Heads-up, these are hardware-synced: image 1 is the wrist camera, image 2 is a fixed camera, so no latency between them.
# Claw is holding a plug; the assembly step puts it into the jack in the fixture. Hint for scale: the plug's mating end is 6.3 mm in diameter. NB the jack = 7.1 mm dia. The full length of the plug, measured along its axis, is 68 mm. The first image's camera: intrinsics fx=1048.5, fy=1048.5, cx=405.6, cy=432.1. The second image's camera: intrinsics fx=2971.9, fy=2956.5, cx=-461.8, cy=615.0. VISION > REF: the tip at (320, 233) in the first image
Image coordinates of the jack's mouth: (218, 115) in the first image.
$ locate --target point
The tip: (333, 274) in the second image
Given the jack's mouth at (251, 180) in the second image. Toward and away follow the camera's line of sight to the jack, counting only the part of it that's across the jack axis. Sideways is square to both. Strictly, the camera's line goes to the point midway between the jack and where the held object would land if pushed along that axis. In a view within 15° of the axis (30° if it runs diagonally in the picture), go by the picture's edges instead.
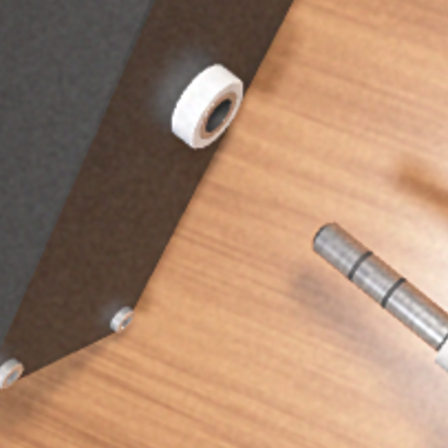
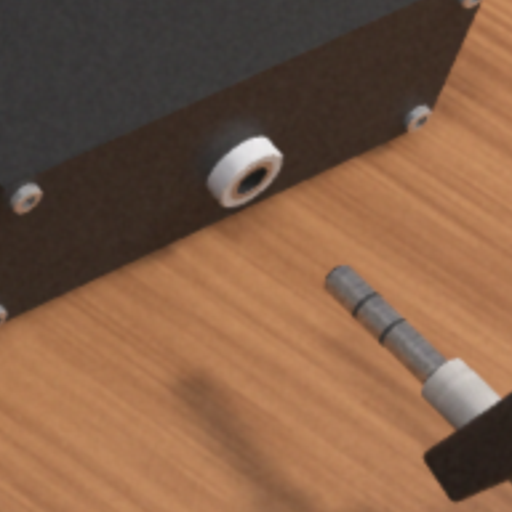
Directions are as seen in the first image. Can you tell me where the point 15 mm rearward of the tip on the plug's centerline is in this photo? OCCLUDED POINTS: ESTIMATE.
(385, 286)

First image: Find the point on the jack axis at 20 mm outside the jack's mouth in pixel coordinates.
(305, 183)

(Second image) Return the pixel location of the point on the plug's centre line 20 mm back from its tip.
(405, 343)

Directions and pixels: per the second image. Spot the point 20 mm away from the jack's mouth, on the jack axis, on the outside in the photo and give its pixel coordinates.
(315, 252)

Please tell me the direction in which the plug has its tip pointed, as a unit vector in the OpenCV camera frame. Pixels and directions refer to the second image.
[-0.52, -0.69, 0.50]

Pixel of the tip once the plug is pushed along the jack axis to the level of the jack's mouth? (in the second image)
(243, 171)

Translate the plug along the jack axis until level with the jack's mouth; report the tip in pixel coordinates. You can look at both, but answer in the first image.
(195, 135)

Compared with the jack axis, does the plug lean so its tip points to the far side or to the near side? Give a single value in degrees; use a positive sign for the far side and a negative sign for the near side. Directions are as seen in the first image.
5

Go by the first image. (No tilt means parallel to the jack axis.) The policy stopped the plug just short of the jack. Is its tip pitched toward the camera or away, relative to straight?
Its tip is pitched away from the camera.

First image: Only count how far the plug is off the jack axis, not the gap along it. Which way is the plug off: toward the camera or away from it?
Toward the camera, 3.0 mm.

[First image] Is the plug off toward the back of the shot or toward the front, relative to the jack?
Toward the front

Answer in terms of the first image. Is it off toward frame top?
No

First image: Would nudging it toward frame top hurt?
No

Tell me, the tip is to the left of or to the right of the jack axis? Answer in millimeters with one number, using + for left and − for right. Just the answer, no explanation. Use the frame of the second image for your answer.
0.1

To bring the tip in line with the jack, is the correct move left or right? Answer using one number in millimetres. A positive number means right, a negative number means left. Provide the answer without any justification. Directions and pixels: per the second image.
0.1

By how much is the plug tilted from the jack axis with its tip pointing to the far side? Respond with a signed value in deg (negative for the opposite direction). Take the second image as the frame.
3

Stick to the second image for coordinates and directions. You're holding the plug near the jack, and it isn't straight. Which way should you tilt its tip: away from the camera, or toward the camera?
toward
